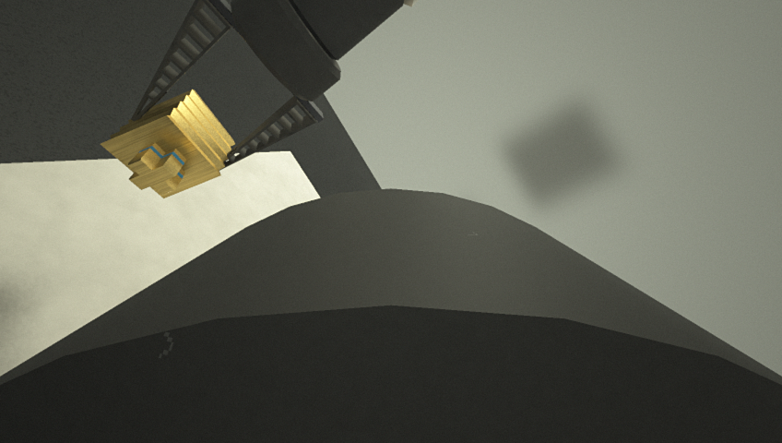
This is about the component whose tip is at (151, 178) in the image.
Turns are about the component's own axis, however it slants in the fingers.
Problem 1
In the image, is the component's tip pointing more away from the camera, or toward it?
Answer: toward
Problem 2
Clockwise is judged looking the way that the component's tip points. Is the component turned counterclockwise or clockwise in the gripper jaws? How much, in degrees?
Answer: 15° counterclockwise
